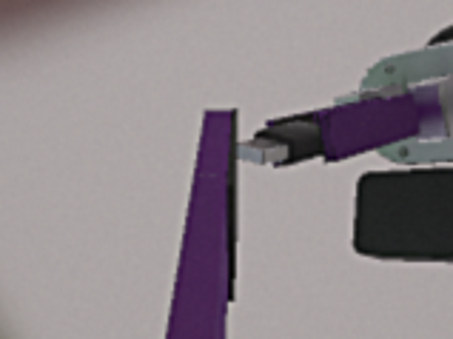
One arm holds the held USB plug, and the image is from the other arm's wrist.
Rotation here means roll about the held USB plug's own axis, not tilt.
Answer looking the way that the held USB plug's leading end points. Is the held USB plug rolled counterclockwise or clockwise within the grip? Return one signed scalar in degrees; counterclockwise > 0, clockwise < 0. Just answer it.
16

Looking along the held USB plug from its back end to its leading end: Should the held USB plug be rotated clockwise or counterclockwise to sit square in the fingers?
clockwise

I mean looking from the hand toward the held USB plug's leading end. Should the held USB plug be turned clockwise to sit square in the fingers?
yes
